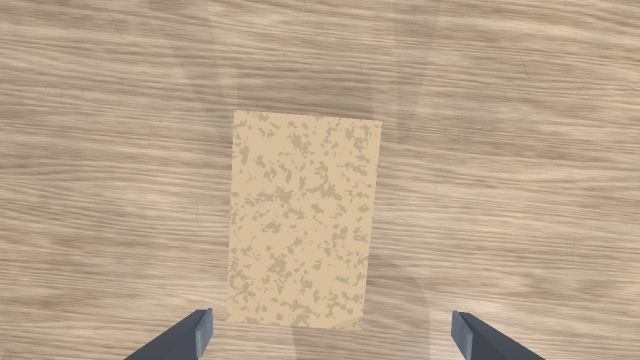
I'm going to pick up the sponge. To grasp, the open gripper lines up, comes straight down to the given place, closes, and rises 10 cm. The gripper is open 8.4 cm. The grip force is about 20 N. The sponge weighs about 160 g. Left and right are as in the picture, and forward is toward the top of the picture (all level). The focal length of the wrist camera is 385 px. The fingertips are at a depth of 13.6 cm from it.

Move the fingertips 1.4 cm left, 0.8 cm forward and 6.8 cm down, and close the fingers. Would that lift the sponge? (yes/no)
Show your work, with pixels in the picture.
Open fingertips: (220, 238) and (380, 240)
Their height above the table: 1.3 cm
Way in: clear.
The fingers overlap it by 1.6 cm from their tips.
Width at the pads: 6.7 cm
Once gripped, the pads press on it head-on.
Weight: about 160 g
Center of mass: (302, 217), 1.2 cm horizontally from the middle of where it's gripped
The pads can hold that.
Answer: yes

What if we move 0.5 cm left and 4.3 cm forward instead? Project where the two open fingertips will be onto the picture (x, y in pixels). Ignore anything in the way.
(191, 200) and (442, 203)

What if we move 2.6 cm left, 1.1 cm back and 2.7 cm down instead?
(171, 310) and (368, 312)
